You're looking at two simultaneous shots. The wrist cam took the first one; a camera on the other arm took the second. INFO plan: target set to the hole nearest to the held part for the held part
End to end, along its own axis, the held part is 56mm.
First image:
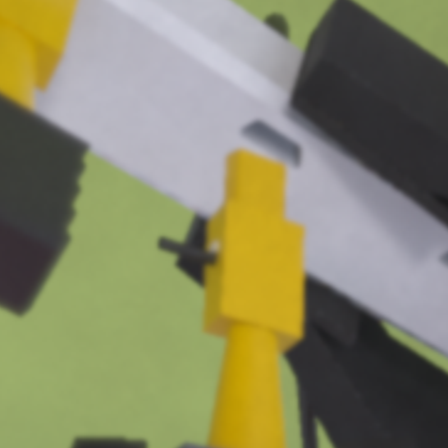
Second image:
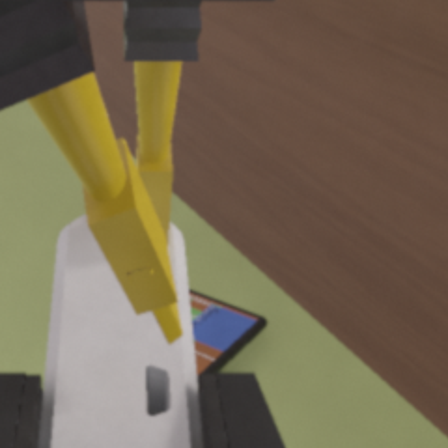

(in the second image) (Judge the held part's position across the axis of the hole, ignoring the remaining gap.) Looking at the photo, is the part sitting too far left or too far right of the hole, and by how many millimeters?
Too far right, 1.2 mm
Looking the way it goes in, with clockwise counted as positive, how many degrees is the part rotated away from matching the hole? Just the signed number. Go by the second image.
-4.9
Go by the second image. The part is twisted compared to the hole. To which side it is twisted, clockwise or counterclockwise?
Counterclockwise
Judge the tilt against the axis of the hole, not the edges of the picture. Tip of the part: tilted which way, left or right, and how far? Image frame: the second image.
18.8° to the right
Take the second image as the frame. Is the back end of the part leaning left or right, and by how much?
Left, 18.8°
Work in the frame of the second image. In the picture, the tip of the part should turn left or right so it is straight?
left
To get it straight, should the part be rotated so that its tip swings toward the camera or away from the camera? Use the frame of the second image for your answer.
Toward the camera
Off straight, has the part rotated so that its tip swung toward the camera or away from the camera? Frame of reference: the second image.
Away from the camera
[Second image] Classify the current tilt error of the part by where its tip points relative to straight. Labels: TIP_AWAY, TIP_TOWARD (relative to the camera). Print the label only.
TIP_AWAY
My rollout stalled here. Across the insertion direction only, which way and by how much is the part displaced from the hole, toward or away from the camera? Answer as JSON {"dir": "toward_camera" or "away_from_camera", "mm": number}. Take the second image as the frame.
{"dir": "away_from_camera", "mm": 3.3}
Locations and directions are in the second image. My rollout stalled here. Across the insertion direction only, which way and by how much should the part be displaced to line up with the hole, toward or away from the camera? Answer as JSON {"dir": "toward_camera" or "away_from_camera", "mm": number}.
{"dir": "toward_camera", "mm": 3.3}
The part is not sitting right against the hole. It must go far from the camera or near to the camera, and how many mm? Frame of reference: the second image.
Near to the camera, by 3.3 mm.
